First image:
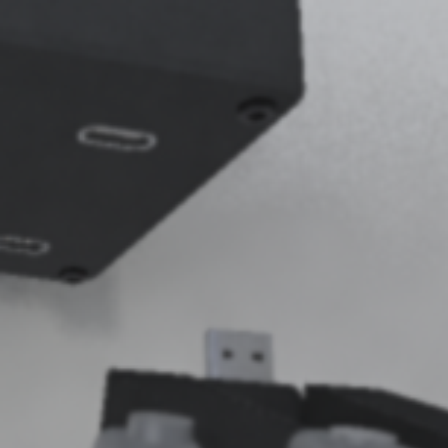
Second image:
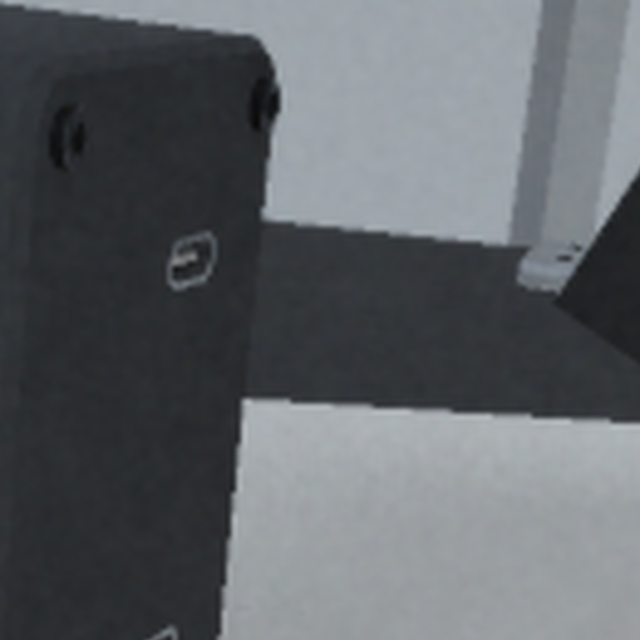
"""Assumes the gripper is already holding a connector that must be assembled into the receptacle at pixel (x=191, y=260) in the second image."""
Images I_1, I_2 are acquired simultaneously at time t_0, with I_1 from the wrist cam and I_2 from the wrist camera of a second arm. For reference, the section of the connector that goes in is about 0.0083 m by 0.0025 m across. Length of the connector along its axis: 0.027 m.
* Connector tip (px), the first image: (237, 333)
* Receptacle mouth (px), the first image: (116, 138)
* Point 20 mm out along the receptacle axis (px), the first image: (118, 282)
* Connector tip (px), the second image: (531, 261)
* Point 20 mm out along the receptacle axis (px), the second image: (416, 296)
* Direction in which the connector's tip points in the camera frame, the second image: [-0.92, -0.23, 0.32]
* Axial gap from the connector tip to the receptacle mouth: 25 mm
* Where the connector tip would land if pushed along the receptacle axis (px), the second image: (255, 219)
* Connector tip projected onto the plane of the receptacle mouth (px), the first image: (230, 147)
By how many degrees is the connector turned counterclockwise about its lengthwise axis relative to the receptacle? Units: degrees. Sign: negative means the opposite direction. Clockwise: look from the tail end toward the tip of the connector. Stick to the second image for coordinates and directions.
8
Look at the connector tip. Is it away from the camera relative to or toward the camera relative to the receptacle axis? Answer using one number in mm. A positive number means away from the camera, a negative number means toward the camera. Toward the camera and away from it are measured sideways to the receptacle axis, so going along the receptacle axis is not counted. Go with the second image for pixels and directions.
14
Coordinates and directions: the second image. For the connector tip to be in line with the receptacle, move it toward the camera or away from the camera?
Toward
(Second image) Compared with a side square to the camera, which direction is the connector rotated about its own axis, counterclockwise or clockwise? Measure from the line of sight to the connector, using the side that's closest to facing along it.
Counterclockwise
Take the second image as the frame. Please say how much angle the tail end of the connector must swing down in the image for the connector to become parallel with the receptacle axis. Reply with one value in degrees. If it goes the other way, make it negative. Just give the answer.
0
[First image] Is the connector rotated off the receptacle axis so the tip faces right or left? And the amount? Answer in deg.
0°
